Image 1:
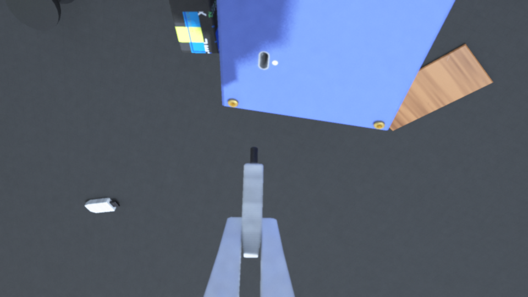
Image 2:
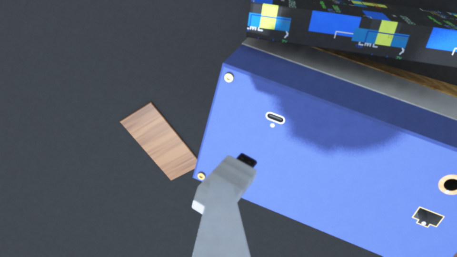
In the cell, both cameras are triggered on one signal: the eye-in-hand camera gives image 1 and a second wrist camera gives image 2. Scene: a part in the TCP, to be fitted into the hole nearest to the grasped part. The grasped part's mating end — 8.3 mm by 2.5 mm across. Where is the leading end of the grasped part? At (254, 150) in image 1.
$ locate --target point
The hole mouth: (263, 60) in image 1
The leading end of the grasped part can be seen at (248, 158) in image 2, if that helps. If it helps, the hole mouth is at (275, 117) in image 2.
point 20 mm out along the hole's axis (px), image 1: (255, 100)
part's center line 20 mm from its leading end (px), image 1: (252, 207)
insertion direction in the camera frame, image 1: [0.15, -0.83, 0.53]
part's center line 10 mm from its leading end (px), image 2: (237, 171)
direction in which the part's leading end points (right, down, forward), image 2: [0.49, -0.47, 0.73]
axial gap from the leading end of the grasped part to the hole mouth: 39.3 mm
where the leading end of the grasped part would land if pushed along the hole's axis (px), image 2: (267, 119)
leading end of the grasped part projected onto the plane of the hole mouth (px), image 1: (270, 67)
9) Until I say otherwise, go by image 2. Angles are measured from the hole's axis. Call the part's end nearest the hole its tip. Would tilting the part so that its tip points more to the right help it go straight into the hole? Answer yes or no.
no
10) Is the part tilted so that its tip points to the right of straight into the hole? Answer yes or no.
yes
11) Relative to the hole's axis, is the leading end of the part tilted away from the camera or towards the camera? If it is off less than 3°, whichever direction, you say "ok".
towards
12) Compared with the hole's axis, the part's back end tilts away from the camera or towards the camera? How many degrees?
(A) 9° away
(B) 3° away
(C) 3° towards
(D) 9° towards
A
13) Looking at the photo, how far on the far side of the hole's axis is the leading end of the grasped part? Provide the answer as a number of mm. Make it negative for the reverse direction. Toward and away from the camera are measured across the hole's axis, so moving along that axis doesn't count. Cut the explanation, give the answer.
2.9
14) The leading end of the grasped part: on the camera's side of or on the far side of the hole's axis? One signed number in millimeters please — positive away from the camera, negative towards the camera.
2.9
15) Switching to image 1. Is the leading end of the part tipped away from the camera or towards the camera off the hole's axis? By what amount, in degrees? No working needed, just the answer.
10° towards
